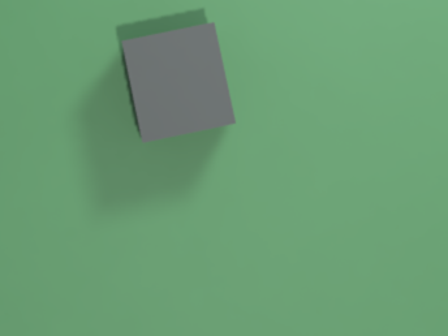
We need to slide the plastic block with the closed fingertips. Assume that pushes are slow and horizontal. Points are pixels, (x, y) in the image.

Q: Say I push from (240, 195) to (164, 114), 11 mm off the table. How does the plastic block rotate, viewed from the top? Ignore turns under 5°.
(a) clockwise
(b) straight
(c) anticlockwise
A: a
